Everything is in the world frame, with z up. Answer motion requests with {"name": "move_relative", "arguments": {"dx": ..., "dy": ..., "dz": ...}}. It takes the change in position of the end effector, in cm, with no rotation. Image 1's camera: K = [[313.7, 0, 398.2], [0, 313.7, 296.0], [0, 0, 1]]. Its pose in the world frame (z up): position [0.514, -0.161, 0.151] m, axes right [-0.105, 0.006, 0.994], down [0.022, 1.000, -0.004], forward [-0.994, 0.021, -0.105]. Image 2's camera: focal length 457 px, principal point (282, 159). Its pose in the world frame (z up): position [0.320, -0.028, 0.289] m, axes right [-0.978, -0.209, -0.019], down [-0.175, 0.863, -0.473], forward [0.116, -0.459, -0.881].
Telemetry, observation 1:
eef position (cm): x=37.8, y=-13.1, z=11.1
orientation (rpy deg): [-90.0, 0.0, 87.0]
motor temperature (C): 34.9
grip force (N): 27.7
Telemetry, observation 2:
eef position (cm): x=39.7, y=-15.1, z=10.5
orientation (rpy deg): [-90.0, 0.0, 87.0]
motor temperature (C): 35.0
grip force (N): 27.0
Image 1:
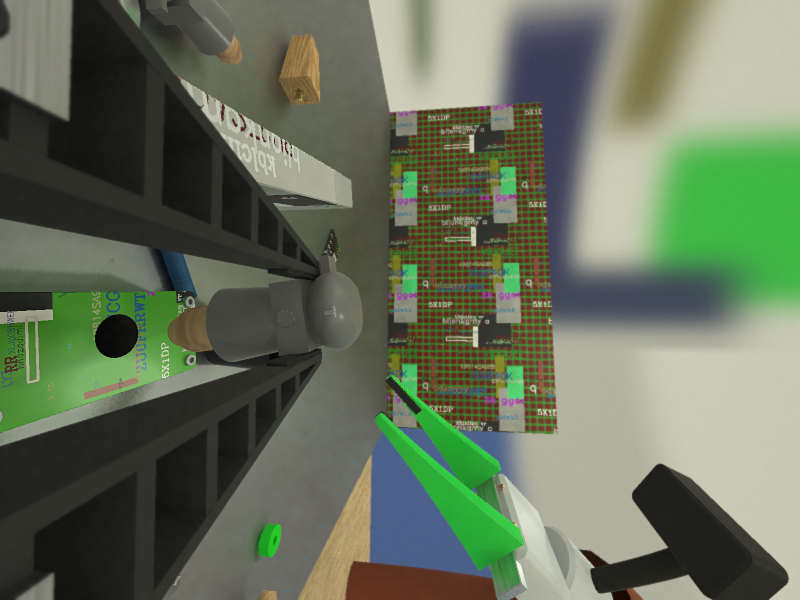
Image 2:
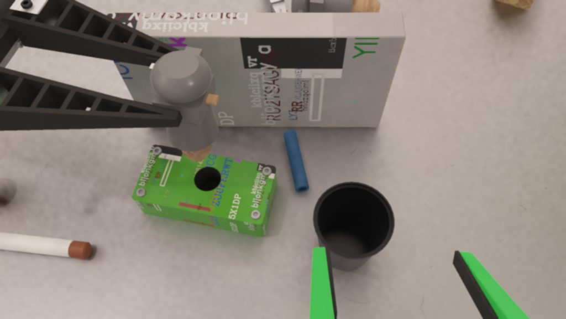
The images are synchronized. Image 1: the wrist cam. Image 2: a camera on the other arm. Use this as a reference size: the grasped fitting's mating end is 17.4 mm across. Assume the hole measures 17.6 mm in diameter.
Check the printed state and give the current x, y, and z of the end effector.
x=39.7, y=-15.1, z=10.5
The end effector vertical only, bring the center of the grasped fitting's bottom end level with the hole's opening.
{"name": "move_relative", "arguments": {"dx": 0.0, "dy": 0.0, "dz": -2.8}}
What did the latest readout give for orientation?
[-90.0, 0.0, 87.0]
